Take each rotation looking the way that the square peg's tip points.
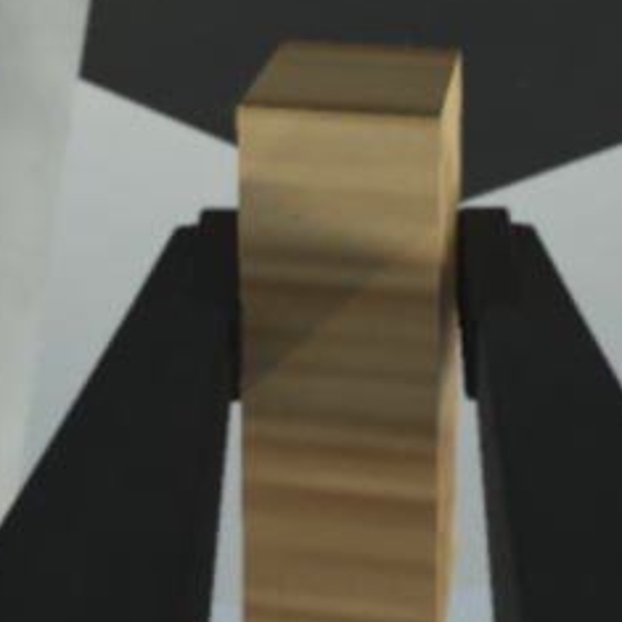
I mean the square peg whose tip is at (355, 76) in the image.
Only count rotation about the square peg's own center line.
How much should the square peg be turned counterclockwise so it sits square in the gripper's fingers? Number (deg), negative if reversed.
-9.6

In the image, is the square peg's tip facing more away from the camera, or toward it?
Toward

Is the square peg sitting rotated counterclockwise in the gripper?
Yes
